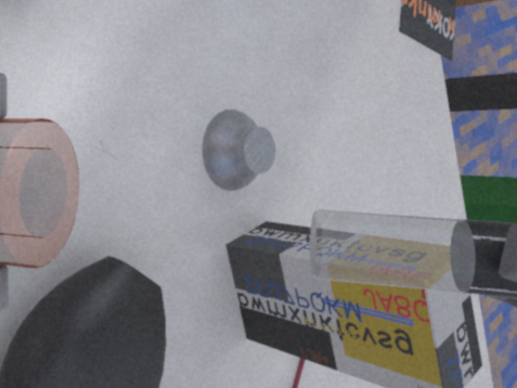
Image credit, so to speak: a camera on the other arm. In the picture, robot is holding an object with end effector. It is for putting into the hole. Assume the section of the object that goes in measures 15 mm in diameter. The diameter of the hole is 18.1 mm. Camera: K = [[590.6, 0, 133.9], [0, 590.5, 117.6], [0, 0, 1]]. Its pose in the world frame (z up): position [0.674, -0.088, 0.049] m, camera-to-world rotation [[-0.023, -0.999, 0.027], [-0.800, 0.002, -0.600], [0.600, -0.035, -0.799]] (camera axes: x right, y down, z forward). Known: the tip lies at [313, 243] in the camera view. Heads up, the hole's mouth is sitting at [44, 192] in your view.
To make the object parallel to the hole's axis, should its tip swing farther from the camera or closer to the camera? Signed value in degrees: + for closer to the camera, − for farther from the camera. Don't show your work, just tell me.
-12
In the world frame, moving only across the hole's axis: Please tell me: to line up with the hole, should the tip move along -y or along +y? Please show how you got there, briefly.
Move down in the image ≈ -6.5 mm, along [-0.99, 0.16, 0.05]
Move farther from the camera ≈ -33.8 mm, along [-0.16, -0.85, -0.50]
y: -6.5 × 0.16 + -33.8 × -0.85 = 27.7 mm
Answer: +y
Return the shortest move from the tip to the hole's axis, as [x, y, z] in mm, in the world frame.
[11.8, 27.8, 16.5]
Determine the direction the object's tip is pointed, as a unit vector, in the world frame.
[0.07, 0.66, -0.74]
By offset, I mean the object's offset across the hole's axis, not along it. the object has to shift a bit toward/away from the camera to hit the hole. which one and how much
toward, 33.8 mm
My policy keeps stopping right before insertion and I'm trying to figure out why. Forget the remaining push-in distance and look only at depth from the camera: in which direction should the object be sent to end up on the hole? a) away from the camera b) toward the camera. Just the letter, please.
b
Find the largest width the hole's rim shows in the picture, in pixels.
90
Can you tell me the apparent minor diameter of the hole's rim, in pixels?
47
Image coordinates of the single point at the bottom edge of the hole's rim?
[40, 238]
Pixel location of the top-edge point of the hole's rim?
[49, 148]
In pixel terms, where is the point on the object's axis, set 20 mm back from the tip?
[411, 251]
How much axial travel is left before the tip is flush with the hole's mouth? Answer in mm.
48.4 mm
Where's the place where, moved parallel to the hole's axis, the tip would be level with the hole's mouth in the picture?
[113, 226]
